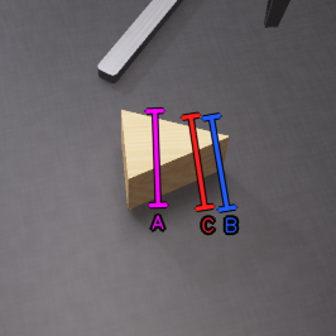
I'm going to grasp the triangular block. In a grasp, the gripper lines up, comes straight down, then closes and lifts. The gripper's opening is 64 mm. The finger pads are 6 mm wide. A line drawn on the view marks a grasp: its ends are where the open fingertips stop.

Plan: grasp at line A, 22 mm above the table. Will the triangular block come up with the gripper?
Yes
